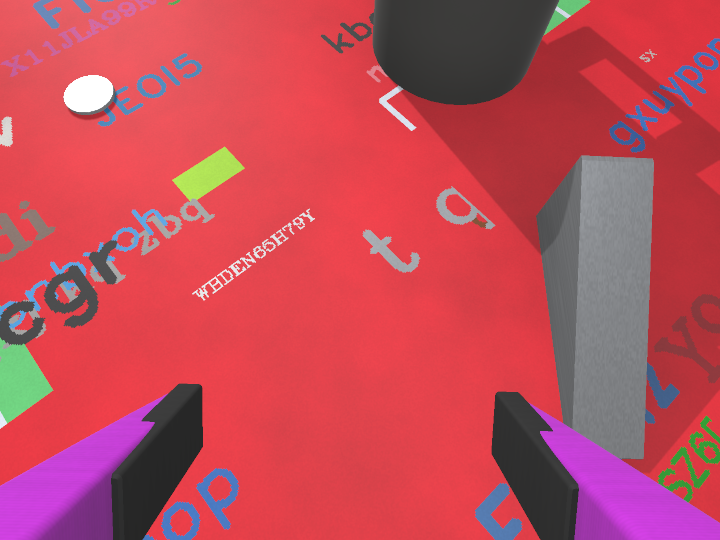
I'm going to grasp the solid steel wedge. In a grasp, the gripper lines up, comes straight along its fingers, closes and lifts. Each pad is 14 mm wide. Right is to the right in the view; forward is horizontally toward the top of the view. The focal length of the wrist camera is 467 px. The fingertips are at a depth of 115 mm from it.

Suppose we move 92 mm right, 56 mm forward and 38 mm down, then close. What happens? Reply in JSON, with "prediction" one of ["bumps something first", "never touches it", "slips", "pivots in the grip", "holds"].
{"prediction": "holds"}

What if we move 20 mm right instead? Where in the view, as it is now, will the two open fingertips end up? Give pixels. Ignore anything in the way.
[287, 416] and [574, 423]

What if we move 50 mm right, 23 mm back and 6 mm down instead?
[406, 519] and [698, 525]

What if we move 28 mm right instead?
[318, 416] and [604, 423]

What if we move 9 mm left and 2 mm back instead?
[164, 422] and [456, 429]

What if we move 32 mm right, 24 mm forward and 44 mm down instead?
[340, 358] and [540, 364]

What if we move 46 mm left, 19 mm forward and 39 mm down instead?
[104, 368] and [317, 373]
